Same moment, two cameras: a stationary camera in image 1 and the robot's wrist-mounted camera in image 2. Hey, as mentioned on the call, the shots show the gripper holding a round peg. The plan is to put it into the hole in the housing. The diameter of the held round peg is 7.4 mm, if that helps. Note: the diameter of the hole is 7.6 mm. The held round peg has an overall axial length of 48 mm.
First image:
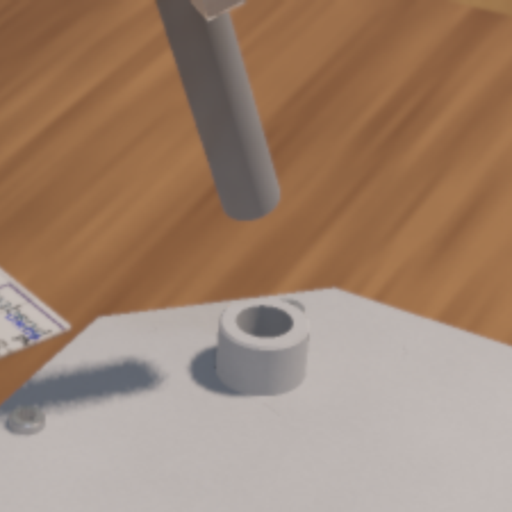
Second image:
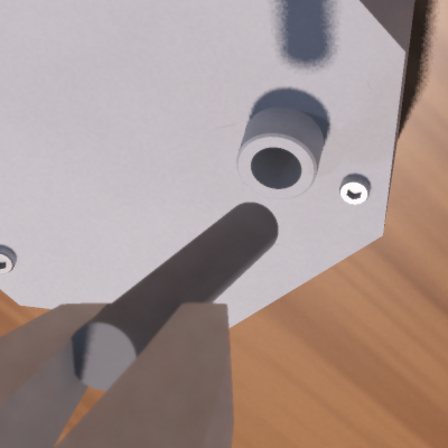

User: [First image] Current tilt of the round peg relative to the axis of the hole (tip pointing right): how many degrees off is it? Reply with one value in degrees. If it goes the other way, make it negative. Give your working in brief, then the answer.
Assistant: Tip at (251, 198)
20 mm back along its center line: (214, 79)
If it were straight, that would be at (261, 49)
The difference has a component of 43.8 px left
At about 8.58 px/mm, that's 43.8 / 8.58 = 5.1 mm
Its rear end leans asin(5.1 / 20) = 15° that way, so its tip points right
So: 15
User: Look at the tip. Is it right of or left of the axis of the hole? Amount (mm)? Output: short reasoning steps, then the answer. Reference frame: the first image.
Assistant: Tip at (251, 198), hole at (264, 321)
Gap along the axis ≈ 19.0 mm
Pushed straight in, it lands at (242, 326)
Its miss has a component of 21.6 px left
Scale that way ≈ 7.63 px/mm
Offset = 21.6 / 7.63 = 2.8 mm
So: left, 2.8 mm
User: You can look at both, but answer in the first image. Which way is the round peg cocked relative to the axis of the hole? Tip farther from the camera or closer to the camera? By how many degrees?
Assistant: farther, 16°
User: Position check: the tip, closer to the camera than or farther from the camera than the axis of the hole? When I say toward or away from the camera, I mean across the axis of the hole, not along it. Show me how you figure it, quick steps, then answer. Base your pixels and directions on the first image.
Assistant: The first image: tip at (251, 198), hole at (264, 321)
The second image: tip at (252, 228), hole at (276, 168)
Let g be the gap along the axis, d the offset away from the first image's camera, and s the offset to the right in the first image
s ≈ -2.8 mm
In the first image it looks 15.0 mm out along the axis: 0.83 g + 0.56 d = 15.0
In the second image it looks -0.9 mm across the axis (right is positive): 0.99 d - 0.16 s = -0.9
Solving: g = 19.0 mm, d = -1.4 mm
So: closer
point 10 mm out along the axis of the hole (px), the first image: (269, 256)
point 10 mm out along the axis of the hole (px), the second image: (265, 207)
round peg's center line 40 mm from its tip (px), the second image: (132, 330)
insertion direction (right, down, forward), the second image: [0.00, -0.56, 0.83]
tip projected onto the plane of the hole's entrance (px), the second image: (274, 150)
